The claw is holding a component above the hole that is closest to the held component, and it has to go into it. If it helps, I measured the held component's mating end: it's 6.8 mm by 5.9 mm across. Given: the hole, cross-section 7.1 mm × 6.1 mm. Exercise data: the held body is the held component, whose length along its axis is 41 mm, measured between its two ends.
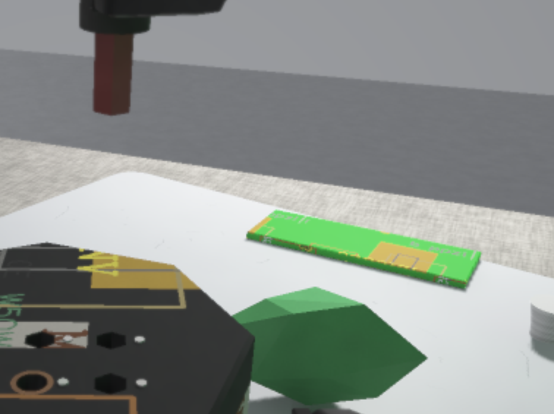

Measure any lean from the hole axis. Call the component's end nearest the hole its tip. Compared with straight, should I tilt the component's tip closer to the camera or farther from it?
Closer to the camera.
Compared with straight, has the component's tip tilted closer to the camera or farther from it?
Farther from the camera.
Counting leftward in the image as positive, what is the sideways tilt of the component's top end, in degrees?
-2°
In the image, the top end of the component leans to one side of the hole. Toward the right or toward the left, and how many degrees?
Toward the right, 2°
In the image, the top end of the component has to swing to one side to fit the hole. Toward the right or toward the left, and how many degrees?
Toward the left, 2°
